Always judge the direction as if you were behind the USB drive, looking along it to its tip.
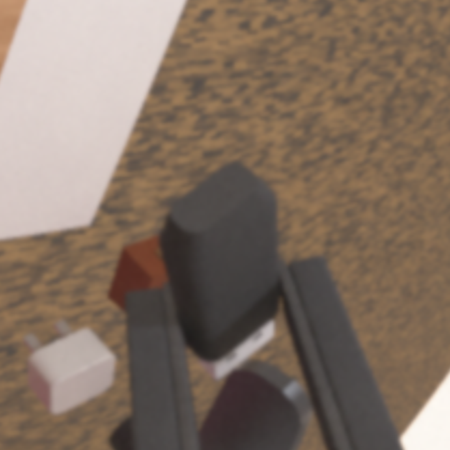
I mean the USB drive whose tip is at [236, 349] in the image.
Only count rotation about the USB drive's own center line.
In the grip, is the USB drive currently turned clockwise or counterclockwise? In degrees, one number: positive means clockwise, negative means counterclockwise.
-31

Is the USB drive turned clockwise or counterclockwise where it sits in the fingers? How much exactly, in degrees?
31° counterclockwise
